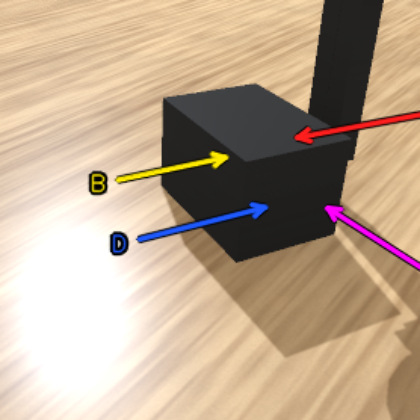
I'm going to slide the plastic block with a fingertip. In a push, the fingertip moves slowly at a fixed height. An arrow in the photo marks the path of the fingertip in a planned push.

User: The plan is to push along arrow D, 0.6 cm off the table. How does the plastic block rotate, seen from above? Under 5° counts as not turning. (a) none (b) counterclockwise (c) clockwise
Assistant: b
